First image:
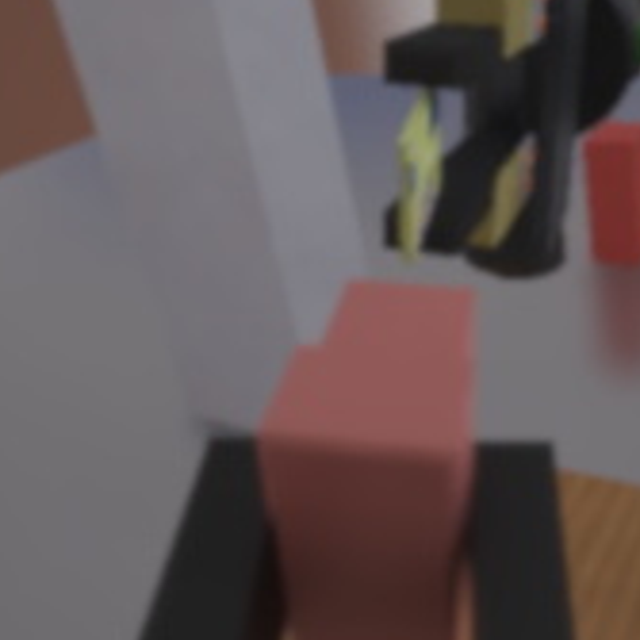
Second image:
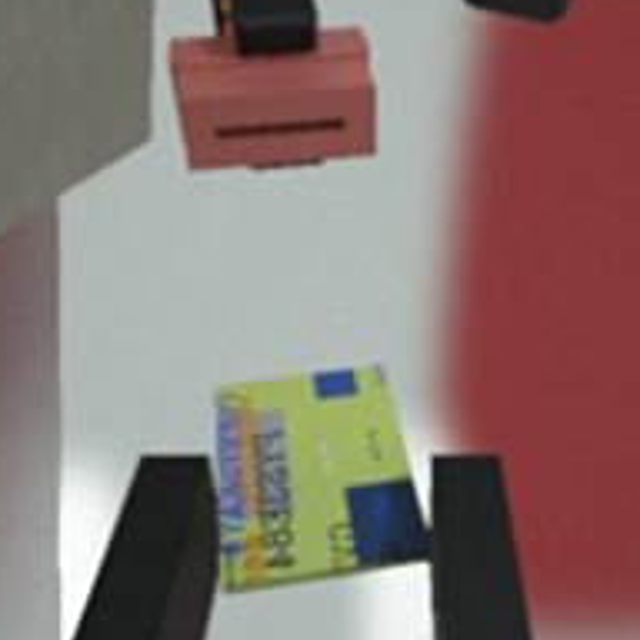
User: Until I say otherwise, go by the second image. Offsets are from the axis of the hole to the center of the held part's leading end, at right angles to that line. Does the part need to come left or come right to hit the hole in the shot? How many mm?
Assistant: Right, 3.5 mm
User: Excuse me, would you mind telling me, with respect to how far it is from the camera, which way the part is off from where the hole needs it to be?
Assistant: Too far from the camera
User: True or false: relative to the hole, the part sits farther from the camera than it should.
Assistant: True
